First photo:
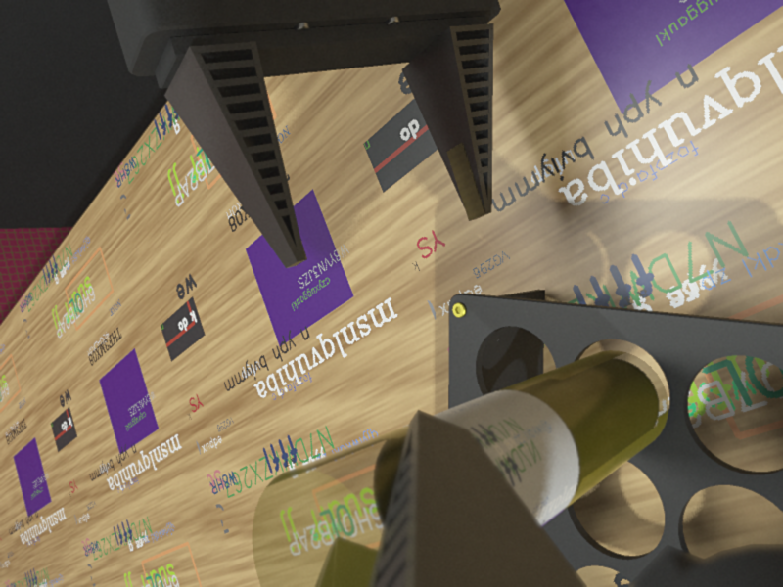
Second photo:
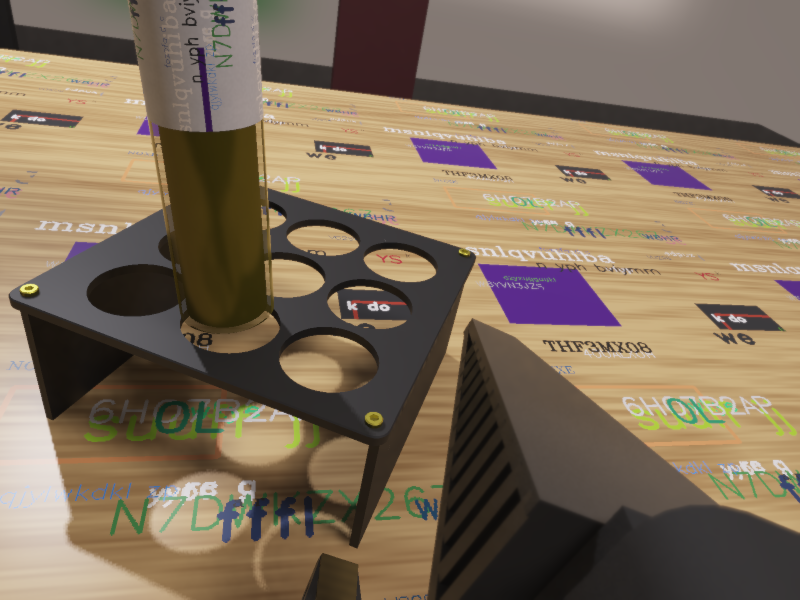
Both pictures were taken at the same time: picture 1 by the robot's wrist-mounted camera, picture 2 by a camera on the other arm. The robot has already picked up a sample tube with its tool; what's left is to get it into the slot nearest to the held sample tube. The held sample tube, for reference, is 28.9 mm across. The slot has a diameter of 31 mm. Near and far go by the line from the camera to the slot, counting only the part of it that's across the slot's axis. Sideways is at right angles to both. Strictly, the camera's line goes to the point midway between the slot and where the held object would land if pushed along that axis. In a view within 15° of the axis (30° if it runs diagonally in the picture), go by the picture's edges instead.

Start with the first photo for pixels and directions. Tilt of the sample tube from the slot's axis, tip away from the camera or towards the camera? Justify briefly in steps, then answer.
If it were straight, the sample tube would be seen about 29° from end-on
It's seen about 24° from end-on
Its tail end leans 29 - 24 = 5° towards the camera, so its tip points away from the camera
So: Away
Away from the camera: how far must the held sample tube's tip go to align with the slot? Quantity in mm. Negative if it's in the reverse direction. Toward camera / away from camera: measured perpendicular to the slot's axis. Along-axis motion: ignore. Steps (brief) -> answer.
The first photo: tip at [617, 400], slot at [616, 392]
The second photo: tip at [228, 309], slot at [231, 321]
Let g be the gap along the axis, d the offset away from the first photo's camera, and s the offset downward in the first photo
s ≈ 2.2 mm
In the first photo it looks 0.7 mm out along the axis: 0.48 g + 0.88 d - 0.01 s = 0.7
In the second photo it looks 4.1 mm out along the axis: 0.8 g - 0.01 d + 0.61 s = 4.1
Solving: g = 3.4 mm, d = -1.1 mm
So: 1.1
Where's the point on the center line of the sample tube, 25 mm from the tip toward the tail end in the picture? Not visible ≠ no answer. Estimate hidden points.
[582, 419]
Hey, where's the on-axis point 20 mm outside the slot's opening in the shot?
[582, 406]
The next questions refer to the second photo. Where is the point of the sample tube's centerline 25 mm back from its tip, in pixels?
[220, 239]
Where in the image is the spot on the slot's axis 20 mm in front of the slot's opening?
[231, 269]
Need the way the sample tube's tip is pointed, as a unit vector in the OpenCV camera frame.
[-0.07, 0.84, 0.54]
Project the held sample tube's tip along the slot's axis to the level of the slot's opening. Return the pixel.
[228, 317]
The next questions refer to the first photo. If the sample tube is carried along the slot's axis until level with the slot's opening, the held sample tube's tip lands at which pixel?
[622, 397]
